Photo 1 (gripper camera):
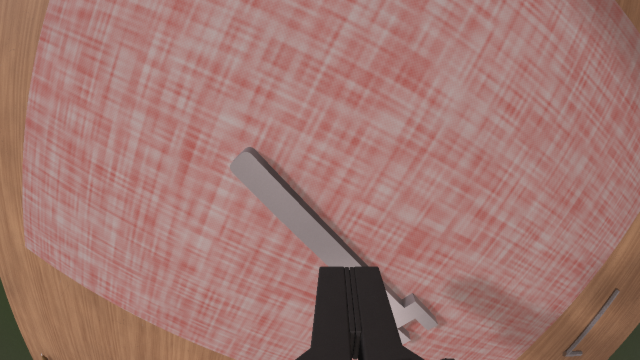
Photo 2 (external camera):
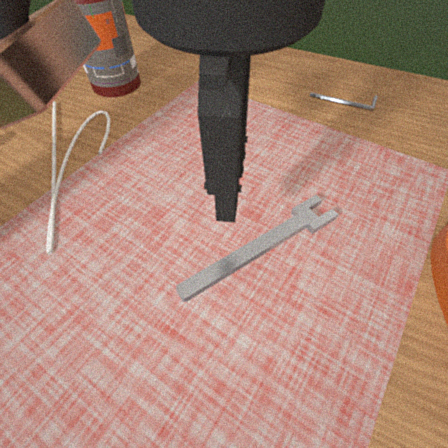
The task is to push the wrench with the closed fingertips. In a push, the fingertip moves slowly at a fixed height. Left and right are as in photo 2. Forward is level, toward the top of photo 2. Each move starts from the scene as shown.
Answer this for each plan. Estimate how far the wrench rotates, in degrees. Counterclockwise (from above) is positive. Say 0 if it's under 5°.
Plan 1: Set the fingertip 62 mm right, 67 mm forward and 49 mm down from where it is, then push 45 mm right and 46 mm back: -28
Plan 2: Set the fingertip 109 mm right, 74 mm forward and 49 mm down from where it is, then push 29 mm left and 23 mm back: 0
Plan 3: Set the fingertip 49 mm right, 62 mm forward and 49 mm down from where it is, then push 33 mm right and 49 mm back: -27
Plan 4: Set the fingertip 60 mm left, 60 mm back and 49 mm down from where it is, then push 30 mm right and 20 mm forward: 0
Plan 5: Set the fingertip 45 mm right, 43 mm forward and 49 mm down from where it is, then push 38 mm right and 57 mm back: -37
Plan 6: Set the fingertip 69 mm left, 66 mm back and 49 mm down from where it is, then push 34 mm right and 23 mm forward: 0
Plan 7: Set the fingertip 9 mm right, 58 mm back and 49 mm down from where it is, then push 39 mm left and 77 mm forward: -39
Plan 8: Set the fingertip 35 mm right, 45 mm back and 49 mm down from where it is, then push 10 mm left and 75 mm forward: -36
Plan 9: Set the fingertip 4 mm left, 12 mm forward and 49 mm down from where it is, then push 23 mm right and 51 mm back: 30
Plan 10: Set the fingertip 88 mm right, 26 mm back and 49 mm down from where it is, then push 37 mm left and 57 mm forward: 21
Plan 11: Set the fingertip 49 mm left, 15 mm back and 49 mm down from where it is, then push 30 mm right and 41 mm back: 19
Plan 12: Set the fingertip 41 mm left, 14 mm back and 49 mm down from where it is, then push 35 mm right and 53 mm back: 27
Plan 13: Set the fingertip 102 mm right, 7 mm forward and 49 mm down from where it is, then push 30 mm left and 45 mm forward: 26
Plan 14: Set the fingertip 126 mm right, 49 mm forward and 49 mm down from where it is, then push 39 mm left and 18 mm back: 0
